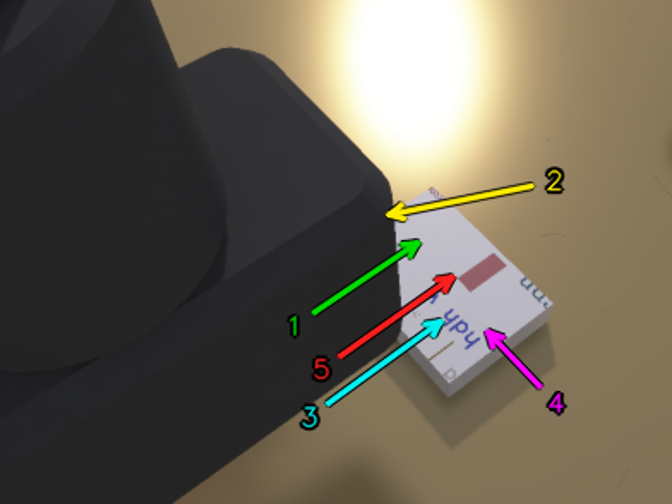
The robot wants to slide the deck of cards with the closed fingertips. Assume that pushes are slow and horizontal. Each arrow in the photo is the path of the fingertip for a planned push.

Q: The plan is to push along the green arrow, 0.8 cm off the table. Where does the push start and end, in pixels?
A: From (314, 312) to (417, 242)

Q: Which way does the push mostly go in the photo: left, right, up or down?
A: right

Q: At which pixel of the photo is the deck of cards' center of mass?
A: (440, 286)

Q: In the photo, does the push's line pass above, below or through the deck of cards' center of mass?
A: Above it

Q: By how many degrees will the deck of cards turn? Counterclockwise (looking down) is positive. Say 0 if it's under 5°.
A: -42
